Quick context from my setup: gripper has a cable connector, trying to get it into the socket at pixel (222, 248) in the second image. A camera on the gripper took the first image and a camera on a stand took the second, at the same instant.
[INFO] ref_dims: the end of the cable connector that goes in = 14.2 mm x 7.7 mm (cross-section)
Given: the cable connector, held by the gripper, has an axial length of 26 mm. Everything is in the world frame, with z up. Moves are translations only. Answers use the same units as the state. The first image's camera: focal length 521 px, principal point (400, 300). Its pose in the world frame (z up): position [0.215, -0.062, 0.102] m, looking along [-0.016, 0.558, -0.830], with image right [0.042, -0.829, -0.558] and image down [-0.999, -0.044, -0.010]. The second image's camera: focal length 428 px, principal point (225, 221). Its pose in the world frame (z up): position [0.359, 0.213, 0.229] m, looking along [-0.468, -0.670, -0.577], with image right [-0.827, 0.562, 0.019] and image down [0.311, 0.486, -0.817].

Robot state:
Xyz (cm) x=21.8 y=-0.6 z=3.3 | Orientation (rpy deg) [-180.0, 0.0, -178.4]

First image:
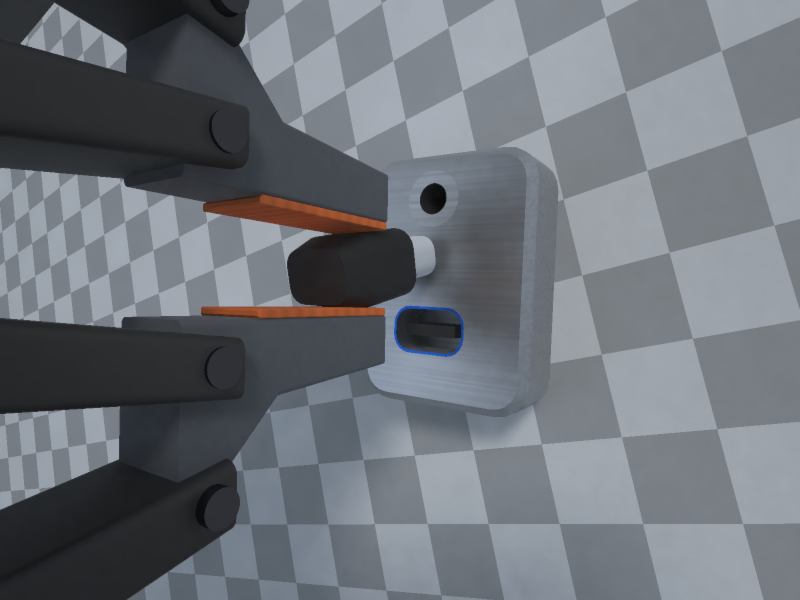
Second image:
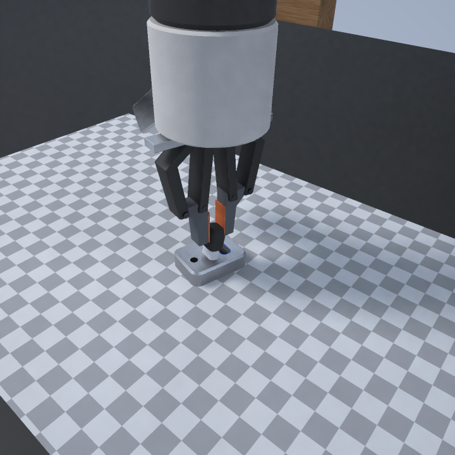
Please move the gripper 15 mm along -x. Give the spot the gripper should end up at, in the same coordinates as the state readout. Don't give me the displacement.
x=20.3 y=-0.6 z=3.3
